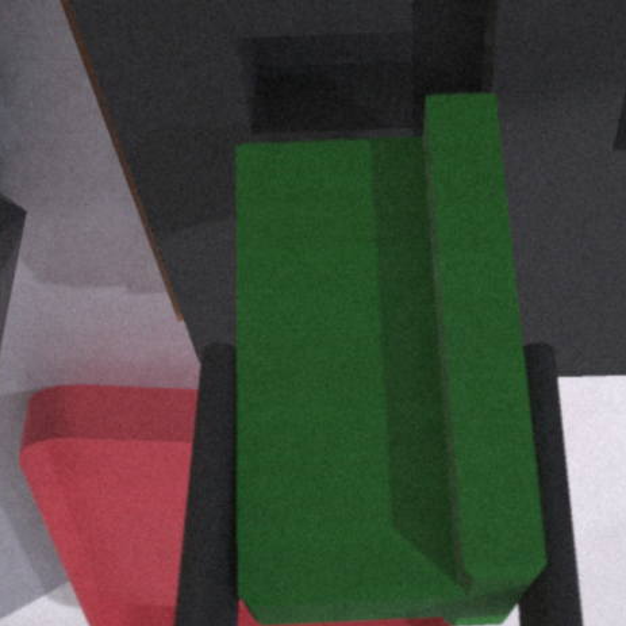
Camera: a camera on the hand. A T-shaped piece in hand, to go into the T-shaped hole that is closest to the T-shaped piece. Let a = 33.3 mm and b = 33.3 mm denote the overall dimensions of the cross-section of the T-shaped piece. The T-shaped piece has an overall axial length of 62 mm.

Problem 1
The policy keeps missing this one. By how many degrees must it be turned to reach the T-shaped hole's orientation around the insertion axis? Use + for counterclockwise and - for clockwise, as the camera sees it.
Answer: 2°
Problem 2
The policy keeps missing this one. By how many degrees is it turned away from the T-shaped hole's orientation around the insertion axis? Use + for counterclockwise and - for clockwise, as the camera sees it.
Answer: -2°
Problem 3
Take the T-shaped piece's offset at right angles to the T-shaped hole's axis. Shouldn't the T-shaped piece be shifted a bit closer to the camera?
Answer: Yes
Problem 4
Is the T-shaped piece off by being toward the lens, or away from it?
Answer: Away from the lens, 1.0 mm.
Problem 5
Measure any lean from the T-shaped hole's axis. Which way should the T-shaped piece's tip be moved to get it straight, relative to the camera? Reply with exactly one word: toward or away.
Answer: away
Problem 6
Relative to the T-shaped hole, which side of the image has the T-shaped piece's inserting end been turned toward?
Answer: Left
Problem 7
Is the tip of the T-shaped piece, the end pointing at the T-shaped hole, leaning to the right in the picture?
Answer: No
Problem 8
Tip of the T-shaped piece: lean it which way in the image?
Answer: Right
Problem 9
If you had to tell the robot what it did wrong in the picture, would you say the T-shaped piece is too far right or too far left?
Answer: I'd say it's too far left.
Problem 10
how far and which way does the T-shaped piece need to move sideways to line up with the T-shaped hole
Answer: 0.8 mm right
